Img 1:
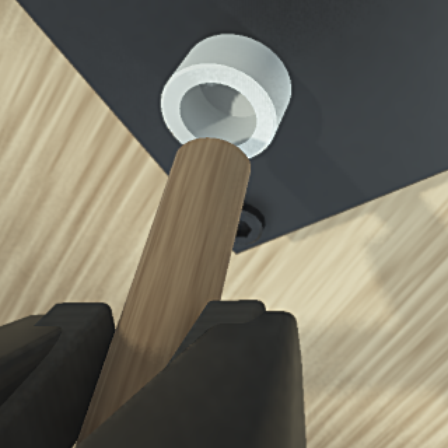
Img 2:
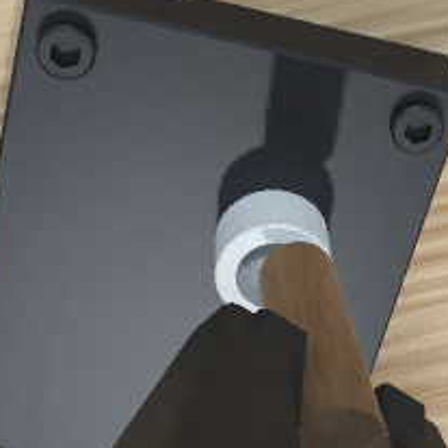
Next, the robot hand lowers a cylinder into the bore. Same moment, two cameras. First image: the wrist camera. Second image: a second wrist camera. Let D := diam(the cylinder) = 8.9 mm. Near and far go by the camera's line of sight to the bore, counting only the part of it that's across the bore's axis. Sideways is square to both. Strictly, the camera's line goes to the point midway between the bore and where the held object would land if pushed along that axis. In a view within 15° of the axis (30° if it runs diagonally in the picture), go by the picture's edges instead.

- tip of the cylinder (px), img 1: (213, 164)
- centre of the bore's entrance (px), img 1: (218, 115)
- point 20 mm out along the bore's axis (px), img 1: (160, 214)
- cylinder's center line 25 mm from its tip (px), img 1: (164, 336)
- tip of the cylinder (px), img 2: (297, 276)
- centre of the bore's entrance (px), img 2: (274, 276)
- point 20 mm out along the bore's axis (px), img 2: (283, 378)
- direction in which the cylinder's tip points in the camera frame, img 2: [-0.20, -0.31, 0.93]
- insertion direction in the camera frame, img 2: [-0.15, -0.46, 0.87]
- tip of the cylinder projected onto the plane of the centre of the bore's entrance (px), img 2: (294, 253)
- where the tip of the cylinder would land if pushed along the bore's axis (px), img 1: (225, 142)
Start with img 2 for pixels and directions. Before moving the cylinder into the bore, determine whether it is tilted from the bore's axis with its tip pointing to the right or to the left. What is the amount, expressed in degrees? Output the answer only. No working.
left, 3°
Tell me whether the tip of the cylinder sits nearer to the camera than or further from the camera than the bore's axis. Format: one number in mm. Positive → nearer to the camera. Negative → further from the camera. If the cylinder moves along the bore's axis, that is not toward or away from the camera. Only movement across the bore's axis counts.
2.9
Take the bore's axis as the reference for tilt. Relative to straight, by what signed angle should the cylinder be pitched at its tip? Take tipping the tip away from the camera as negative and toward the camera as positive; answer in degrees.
+9°
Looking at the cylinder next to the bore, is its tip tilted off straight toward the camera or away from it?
Its tip is tilted off away from the camera.
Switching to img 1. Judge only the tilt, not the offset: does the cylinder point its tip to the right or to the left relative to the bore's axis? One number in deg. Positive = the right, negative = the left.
-8
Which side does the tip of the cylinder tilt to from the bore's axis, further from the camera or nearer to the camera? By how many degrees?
nearer, 5°
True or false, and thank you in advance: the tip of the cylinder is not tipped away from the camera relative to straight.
True
